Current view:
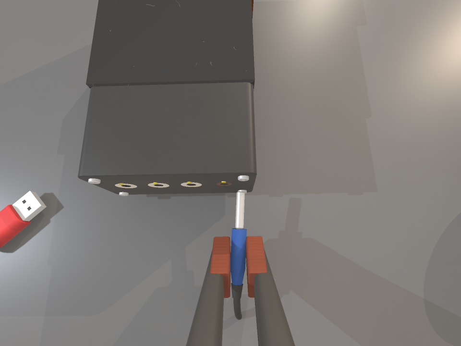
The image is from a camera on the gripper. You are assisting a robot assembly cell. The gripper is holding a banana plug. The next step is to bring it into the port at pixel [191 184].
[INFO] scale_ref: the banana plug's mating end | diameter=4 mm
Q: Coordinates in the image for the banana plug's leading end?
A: [240, 191]
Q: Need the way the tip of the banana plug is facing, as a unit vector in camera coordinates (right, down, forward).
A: [0.05, -0.99, 0.15]
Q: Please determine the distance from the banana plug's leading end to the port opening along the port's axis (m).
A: 0.002
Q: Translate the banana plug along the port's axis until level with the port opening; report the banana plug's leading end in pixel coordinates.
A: [240, 187]
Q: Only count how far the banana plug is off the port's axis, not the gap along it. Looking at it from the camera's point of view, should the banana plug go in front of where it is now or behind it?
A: front
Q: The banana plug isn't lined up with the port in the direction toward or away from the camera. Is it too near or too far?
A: Too far
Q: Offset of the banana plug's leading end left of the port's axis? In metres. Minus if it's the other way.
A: -0.024
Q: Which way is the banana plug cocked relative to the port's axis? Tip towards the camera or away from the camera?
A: towards
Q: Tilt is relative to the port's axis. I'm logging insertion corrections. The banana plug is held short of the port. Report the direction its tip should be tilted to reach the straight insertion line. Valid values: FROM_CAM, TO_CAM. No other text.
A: FROM_CAM
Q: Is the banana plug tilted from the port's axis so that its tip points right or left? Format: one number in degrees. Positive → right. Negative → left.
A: 3
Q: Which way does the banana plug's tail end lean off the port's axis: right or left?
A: left
